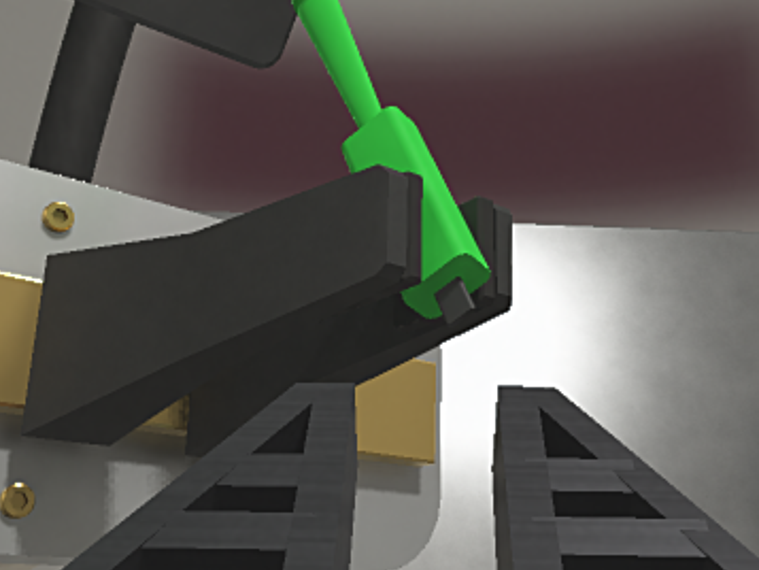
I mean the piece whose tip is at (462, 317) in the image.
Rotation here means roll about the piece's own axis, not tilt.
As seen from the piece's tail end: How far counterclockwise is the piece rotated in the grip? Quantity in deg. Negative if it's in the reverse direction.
19.1
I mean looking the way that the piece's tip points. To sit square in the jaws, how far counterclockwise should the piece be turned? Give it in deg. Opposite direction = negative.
-19.1
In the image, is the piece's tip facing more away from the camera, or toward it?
toward
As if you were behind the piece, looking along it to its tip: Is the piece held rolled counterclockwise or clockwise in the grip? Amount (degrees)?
counterclockwise, 19.1 degrees
